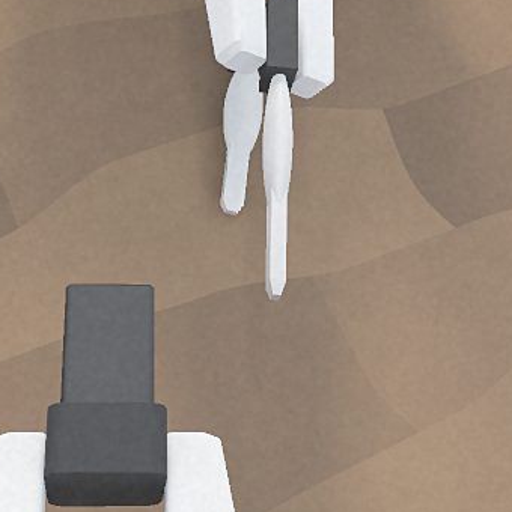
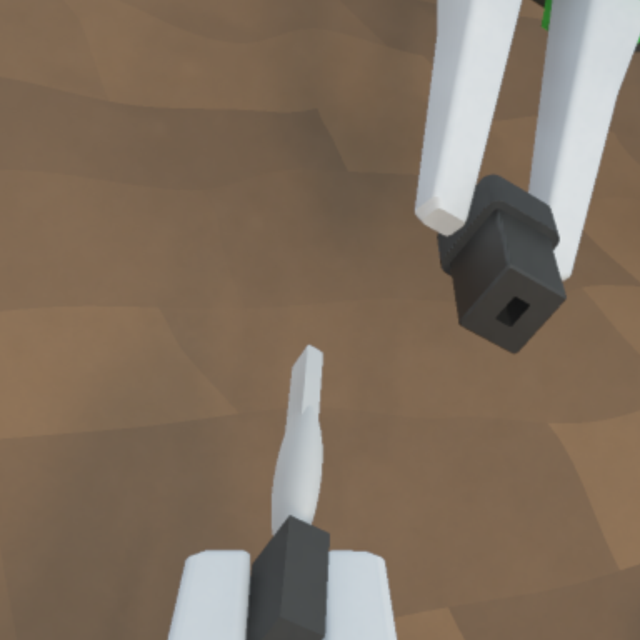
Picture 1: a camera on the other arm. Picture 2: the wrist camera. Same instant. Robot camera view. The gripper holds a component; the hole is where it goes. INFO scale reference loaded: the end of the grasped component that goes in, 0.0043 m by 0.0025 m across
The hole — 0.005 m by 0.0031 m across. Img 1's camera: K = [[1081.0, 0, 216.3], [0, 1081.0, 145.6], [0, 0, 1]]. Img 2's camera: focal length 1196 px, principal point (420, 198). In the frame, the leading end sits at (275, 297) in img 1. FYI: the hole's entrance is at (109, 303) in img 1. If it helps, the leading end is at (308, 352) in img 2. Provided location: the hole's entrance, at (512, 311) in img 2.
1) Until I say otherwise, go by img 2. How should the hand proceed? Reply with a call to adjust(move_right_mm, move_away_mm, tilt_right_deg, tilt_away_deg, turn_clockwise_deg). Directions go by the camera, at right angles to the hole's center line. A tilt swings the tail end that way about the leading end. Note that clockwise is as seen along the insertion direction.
adjust(29.7, 2.6, 1, 4, 2)

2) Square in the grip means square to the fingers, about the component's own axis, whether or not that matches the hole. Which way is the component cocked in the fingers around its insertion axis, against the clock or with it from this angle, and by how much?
With the clock, 29°

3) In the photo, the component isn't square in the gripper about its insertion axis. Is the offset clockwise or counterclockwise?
Clockwise

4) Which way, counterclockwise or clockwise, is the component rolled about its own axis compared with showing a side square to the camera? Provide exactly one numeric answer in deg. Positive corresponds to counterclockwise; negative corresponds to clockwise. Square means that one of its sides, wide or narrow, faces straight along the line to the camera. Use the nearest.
-26
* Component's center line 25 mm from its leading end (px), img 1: (277, 151)
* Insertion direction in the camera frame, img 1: [0.03, 0.85, -0.52]
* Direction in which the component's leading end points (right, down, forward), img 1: [-0.04, 0.87, -0.49]
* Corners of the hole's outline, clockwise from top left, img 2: (514, 295), (531, 304), (510, 327), (494, 318)
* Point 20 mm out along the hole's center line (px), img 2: (531, 401)
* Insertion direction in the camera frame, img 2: [-0.06, -0.51, 0.86]
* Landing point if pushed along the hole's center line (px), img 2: (309, 316)
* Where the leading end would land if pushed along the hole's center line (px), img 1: (278, 350)
